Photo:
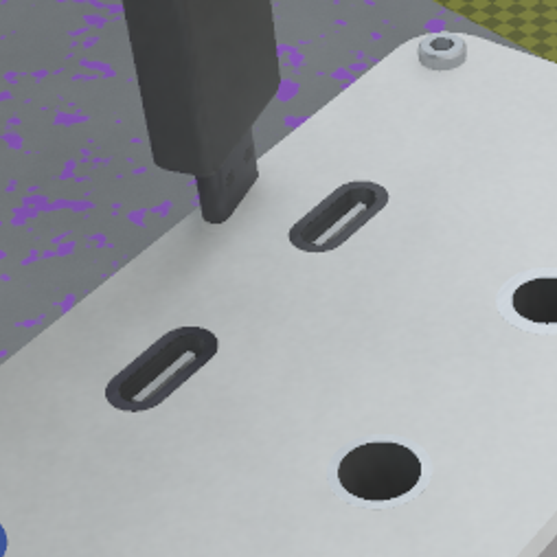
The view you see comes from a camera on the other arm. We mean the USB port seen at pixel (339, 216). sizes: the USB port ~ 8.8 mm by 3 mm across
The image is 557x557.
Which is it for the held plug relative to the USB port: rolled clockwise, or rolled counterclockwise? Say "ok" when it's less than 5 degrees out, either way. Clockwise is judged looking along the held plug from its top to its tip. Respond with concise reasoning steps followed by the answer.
Across its tip, its midline runs from (218,195) to (244,199)
Matched to the USB port, that would run from (220,193) to (242,202)
So it's rolled about 15° counterclockwise
Answer: Counterclockwise

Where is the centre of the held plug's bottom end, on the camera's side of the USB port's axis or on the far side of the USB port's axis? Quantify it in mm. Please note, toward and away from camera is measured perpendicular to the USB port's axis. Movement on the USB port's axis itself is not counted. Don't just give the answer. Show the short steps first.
Tip at (231,197), USB port at (339,216)
Gap along the axis ≈ 0.2 mm
Pushed straight in, it lands at (231,199)
Its miss has a component of 29.1 px away from the camera
Scale that way ≈ 6.98 px/mm
Offset = 29.1 / 6.98 = 4.2 mm
Answer: Far side, 4.2 mm

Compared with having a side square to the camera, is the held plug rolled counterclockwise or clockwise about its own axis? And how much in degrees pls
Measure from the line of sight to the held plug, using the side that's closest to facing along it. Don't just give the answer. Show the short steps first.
Across its tip, its midline runs from (218,195) to (244,199)
Square to the camera, that would run from (216,199) to (245,195)
So it's rolled about 30° clockwise
Answer: Clockwise, 30 degrees

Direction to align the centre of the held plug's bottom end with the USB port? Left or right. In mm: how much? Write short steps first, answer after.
Tip at (231,197), USB port at (339,216)
Gap along the axis ≈ 0.2 mm
Pushed straight in, it lands at (231,199)
Its miss has a component of 104.7 px left
Scale that way ≈ 11.64 px/mm
Offset = 104.7 / 11.64 = 9.0 mm
Answer: Right, 9.0 mm

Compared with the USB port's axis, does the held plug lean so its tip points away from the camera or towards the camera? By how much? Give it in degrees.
0 degrees

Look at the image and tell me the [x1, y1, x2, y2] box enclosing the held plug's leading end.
[202, 170, 258, 225]

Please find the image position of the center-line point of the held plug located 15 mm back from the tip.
(205,37)

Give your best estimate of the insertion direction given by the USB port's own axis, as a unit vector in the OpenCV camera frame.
[0.04, 0.63, 0.78]

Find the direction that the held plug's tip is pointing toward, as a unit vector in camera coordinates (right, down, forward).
[0.04, 0.63, 0.77]

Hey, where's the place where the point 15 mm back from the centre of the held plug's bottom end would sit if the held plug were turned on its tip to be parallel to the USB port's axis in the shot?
(205,37)

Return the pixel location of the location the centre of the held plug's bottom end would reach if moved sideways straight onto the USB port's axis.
(339,214)
